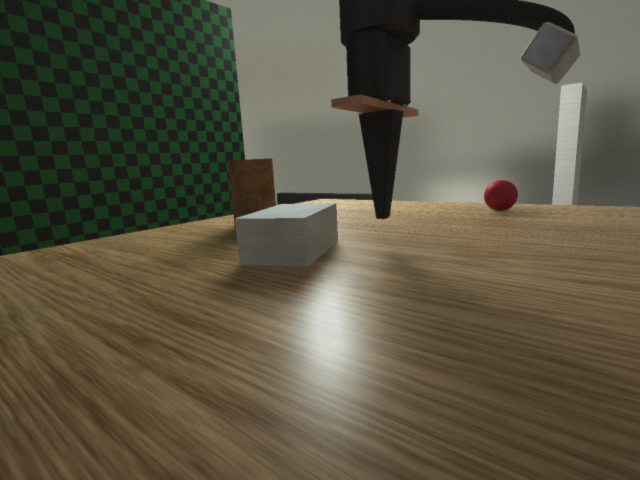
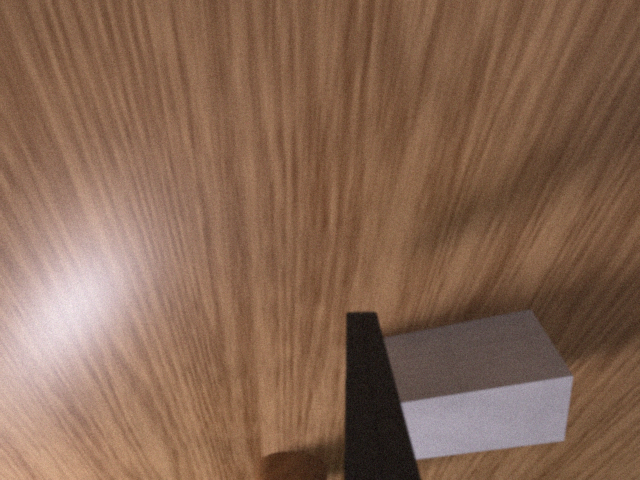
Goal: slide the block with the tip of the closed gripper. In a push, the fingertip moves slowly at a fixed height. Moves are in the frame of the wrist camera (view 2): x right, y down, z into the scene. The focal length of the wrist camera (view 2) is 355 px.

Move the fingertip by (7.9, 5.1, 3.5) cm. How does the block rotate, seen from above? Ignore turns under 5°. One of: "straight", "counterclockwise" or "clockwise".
clockwise
